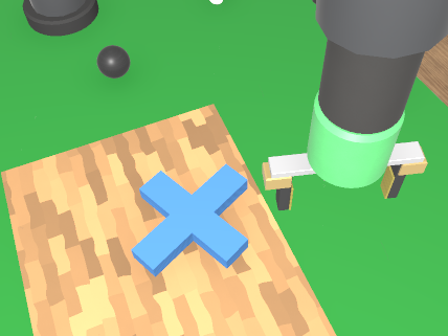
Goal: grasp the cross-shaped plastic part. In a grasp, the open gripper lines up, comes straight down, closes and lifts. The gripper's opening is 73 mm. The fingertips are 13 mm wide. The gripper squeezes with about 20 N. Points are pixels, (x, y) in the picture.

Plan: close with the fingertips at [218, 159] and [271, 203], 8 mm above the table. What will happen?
It's held firmly, and lifts cleanly.
